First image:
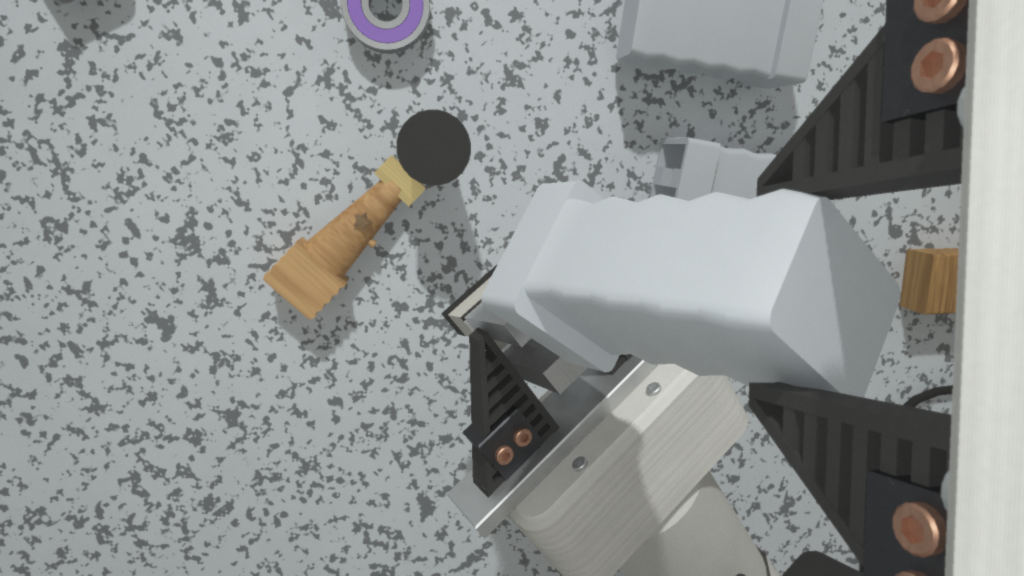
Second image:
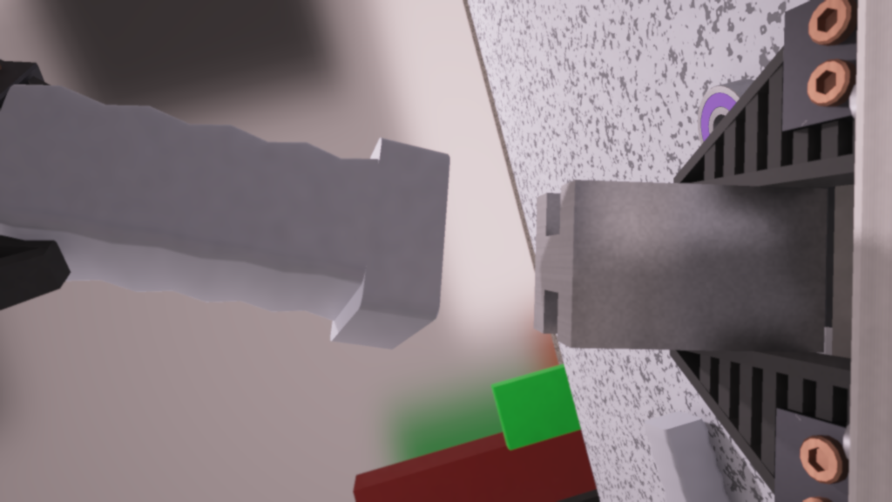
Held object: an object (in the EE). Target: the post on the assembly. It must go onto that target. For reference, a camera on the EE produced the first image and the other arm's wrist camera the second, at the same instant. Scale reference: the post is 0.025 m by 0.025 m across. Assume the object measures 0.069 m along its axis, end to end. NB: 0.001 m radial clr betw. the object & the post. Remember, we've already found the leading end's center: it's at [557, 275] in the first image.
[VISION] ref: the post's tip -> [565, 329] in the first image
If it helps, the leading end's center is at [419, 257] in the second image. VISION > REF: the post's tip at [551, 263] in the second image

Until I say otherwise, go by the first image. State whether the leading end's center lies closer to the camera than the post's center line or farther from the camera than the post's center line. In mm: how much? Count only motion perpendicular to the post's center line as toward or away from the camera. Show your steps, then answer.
The first image: leading end at [557, 275], post at [565, 329]
The second image: leading end at [419, 257], post at [551, 263]
Let g be the gap along the axis, d the offset away from the first image's camera, and s the offset downward in the first image
s ≈ -13.3 mm
In the first image it looks -3.8 mm out along the axis: 0.41 g + 0.91 d + 0.08 s = -3.8
In the second image it looks 25.9 mm out along the axis: 0.97 g - 0.17 d - 0.17 s = 25.9
Solving: g = 22.1 mm, d = -13.0 mm
Answer: 13.0 mm closer
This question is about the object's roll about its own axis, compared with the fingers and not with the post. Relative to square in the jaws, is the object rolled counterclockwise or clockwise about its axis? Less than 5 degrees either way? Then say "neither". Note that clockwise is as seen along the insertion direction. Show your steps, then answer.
Across its leading end, its midline runs from [527, 335] to [586, 217]
Square in the fingers, that would run from [552, 343] to [562, 207]
So it's rolled about 28° clockwise
Answer: clockwise
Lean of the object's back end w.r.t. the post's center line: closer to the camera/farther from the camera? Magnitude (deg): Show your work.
If it were straight, the object would be seen about 23° from end-on
It's seen about 38° from end-on
Its back end leans 38 - 23 = 15° farther from the camera, so its leading end points closer to the camera
Answer: 15 degrees farther
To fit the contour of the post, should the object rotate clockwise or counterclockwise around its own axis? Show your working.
Across its leading end, its midline runs from [527, 335] to [586, 217]
Matched to the post, that would run from [513, 321] to [598, 233]
So it's rolled about 20° counterclockwise
Answer: clockwise
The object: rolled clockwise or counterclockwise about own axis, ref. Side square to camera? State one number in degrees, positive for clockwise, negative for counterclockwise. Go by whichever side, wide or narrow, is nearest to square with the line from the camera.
25
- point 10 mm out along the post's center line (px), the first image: [581, 332]
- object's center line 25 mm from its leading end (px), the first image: [632, 283]
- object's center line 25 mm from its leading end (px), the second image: [291, 234]
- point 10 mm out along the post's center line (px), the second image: [493, 261]
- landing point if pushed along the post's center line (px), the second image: [528, 260]
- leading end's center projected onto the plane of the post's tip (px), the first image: [524, 276]
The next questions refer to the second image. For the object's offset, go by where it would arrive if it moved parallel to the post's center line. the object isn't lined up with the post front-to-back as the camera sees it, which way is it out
back, away from the camera
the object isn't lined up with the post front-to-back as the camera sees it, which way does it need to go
forward, toward the camera
